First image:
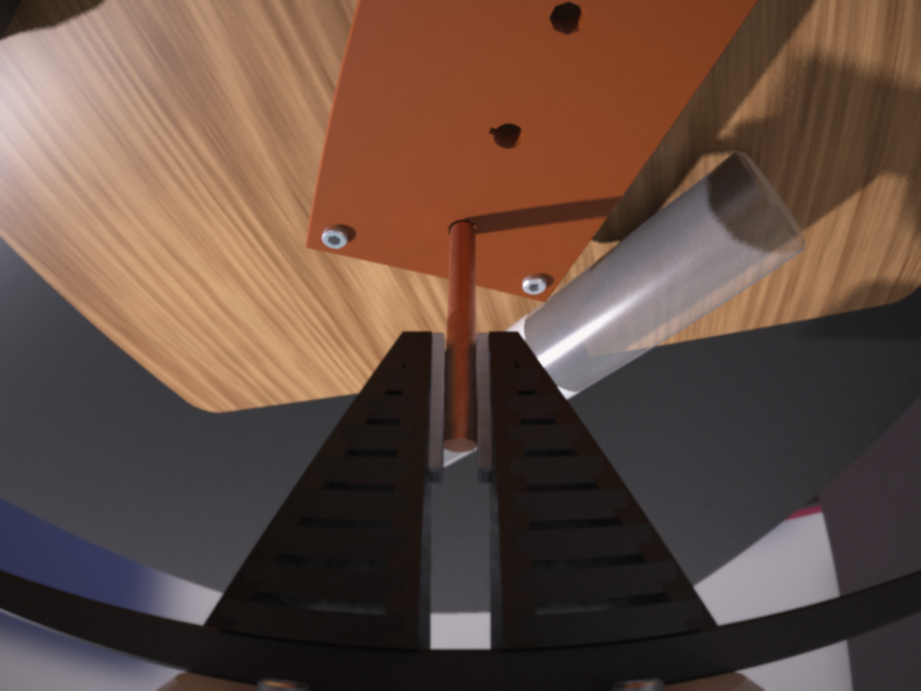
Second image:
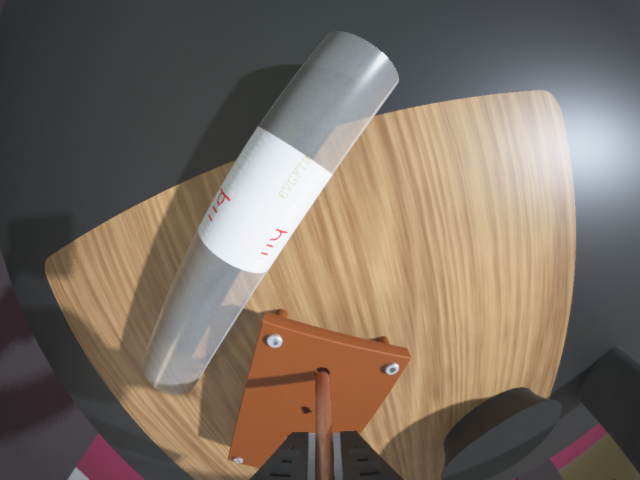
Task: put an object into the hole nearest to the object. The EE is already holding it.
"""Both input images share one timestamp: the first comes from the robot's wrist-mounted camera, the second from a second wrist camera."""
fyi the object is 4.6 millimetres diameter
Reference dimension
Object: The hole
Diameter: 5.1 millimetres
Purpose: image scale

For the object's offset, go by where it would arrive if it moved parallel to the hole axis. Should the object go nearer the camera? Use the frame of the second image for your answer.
Yes
